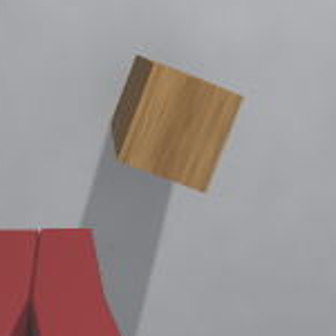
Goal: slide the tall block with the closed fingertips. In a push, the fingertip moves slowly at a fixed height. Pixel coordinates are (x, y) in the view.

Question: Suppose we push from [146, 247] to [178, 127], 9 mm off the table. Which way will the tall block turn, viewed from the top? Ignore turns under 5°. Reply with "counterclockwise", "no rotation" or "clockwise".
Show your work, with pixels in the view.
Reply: In the view, it goes mostly up.
The center of mass is at [165, 112]. Projected to the push's height, it's at [156, 102].
The push's line passes right of the center of mass.
Pushing up, right of the center of mass, turns it counterclockwise.
Answer: counterclockwise
